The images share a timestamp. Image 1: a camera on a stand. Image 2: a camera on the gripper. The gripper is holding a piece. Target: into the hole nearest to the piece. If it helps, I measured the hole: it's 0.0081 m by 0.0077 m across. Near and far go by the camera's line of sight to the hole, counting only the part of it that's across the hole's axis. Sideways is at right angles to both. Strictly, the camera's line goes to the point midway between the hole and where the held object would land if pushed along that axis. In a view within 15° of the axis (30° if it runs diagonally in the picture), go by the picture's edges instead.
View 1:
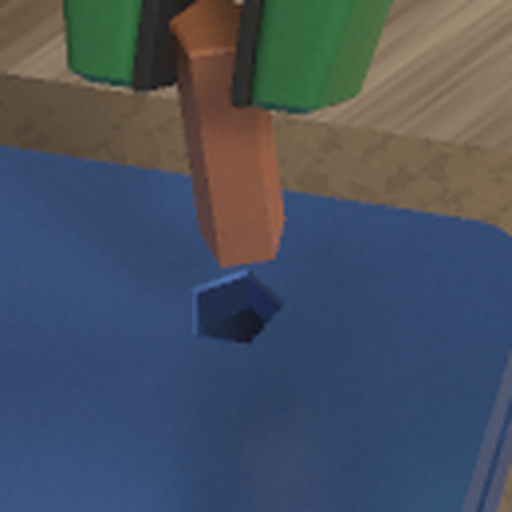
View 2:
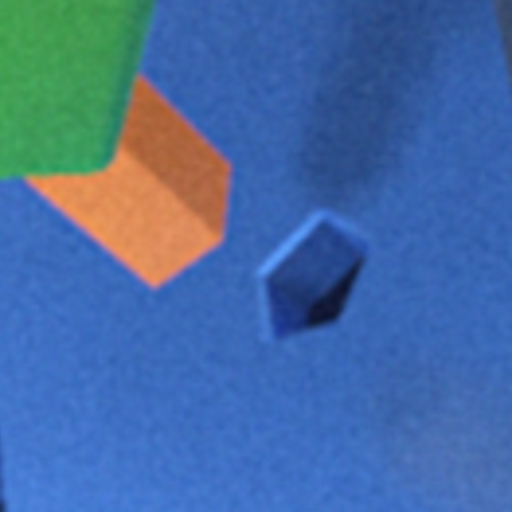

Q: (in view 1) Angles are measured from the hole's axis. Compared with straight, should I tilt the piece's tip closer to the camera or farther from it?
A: Farther from the camera.

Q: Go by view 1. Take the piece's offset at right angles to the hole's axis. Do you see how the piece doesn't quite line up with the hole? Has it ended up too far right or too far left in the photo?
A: It's ended up too far right.

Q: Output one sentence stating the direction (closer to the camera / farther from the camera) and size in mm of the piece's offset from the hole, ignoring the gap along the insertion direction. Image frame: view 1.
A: The piece is 2.1 mm closer to the camera.

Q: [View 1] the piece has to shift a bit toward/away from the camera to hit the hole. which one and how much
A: away, 2.1 mm

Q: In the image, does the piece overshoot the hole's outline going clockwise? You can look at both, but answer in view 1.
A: No.

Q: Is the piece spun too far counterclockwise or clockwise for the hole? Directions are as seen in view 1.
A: Counterclockwise

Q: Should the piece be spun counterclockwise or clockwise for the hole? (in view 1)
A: Clockwise
